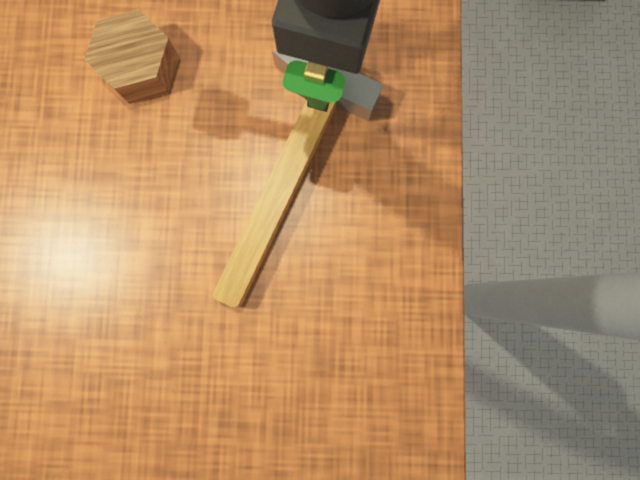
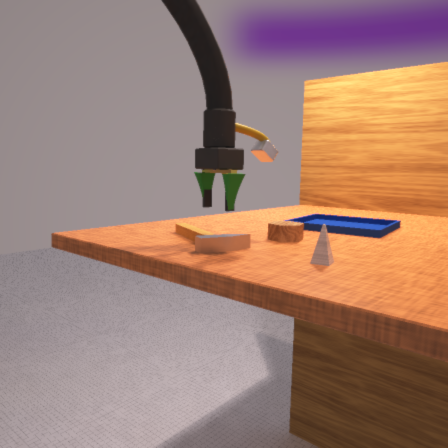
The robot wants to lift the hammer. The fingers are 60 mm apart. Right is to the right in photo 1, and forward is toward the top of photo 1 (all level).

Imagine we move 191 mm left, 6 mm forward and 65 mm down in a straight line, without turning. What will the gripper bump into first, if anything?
The hexagonal block
